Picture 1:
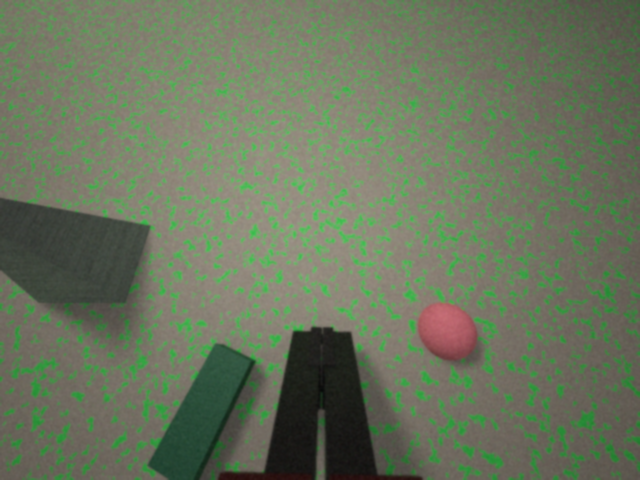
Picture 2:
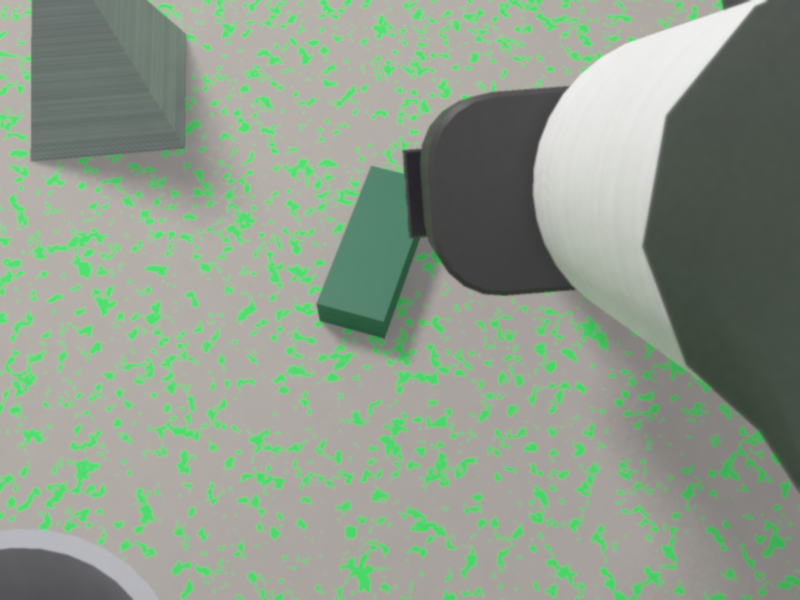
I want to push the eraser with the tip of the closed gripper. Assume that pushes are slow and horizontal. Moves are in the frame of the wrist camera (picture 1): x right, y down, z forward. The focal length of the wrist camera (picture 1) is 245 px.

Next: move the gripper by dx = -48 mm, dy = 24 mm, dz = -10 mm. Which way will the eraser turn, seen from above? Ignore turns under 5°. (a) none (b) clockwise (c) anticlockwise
c

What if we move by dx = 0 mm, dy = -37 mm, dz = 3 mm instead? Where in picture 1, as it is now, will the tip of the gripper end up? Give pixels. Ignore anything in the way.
(321, 275)
